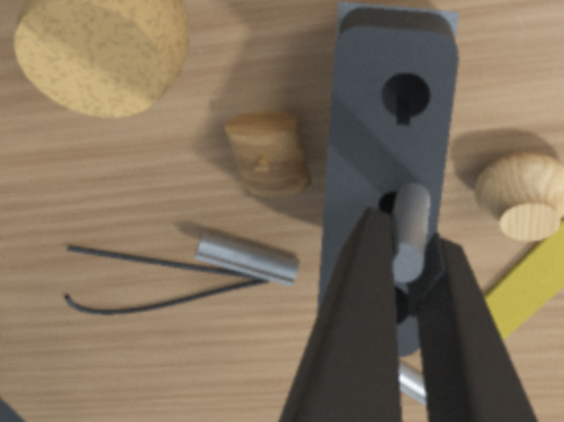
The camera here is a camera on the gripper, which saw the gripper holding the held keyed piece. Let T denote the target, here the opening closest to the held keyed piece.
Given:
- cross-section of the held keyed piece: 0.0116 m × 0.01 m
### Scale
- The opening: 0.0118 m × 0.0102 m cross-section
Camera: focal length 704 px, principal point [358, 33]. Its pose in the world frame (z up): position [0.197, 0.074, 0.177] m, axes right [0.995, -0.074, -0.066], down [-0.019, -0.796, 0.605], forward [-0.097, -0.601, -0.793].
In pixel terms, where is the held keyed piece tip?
[413, 198]
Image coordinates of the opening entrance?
[394, 206]
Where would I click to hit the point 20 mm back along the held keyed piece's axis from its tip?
[408, 226]
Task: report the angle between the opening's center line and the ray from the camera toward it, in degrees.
31
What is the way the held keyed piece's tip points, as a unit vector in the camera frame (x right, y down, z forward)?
[0.14, -0.15, 0.98]
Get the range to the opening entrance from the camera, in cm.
22.0 cm
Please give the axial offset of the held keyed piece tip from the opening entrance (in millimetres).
1
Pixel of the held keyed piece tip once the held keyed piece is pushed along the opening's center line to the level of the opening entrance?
[413, 196]
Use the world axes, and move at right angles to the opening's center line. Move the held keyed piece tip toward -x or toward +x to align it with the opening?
-x
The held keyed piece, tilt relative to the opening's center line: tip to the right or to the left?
Right
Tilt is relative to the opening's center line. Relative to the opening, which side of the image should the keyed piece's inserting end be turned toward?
Left
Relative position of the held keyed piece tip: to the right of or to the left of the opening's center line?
Right
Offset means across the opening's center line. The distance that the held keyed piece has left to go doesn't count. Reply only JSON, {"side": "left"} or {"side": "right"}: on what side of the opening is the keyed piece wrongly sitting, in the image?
{"side": "right"}
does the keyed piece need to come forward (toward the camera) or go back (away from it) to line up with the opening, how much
back, 3 mm
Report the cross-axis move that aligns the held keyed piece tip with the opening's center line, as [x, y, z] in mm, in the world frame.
[-5.8, -2.9, 1.3]
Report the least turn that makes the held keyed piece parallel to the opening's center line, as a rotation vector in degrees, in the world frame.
[9, 5, -2]
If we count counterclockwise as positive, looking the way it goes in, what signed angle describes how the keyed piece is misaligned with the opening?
-42°
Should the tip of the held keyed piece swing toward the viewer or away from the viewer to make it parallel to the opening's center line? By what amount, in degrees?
9° toward
